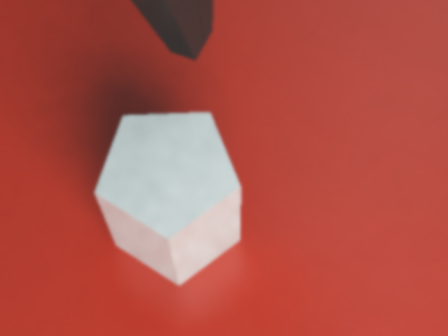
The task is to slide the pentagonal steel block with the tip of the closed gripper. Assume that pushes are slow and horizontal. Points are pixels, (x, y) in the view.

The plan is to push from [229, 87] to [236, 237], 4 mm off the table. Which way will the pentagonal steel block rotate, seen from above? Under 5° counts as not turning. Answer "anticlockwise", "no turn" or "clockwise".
clockwise
